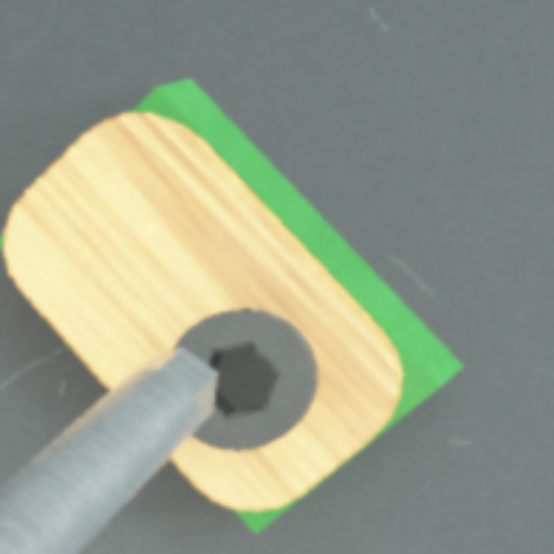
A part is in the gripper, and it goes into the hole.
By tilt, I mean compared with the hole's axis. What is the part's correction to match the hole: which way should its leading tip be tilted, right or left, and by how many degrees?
Left, 7 degrees
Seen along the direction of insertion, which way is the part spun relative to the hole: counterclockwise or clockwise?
It's spun counterclockwise.
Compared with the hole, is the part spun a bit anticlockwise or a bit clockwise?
anticlockwise
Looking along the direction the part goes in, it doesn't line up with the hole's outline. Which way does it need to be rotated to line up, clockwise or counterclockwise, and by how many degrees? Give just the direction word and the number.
clockwise 10
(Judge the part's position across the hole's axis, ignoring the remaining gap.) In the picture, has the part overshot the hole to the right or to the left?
It has overshot to the left.
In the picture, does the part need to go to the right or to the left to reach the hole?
It needs to go to the right.
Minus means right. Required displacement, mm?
-1 mm
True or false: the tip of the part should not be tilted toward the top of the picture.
True
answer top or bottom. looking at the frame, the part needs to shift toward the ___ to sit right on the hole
bottom
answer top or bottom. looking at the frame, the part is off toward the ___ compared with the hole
top
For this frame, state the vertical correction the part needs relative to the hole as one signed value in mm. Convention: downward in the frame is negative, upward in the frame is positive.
-1 mm
